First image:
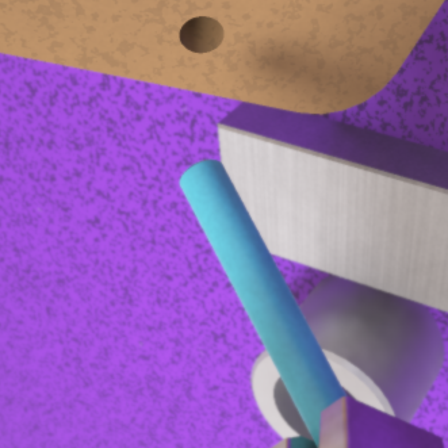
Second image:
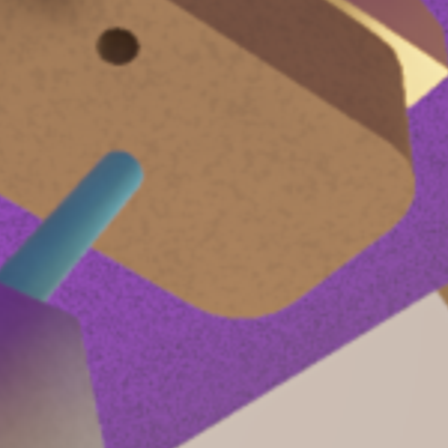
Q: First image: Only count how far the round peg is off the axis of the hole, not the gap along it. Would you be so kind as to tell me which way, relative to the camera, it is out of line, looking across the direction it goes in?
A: Toward the camera
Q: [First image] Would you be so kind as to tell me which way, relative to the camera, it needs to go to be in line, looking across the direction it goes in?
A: Away from the camera
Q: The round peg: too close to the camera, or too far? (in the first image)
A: Too close
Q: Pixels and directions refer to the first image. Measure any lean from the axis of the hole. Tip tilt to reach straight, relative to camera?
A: 11° away from the camera.
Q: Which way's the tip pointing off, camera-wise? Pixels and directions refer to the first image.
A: Toward the camera.
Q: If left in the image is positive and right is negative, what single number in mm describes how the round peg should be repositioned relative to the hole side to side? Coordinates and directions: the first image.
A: -4.2 mm
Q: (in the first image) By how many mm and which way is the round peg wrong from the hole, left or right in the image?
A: 4.2 mm left
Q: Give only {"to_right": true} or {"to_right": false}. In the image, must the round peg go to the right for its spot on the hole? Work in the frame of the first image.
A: {"to_right": true}
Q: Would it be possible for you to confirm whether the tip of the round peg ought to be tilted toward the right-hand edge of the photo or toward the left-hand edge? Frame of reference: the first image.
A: It ought to be tilted toward the right-hand edge.
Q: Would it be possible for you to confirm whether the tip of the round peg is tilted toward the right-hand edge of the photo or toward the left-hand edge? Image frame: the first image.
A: It is tilted toward the left-hand edge.
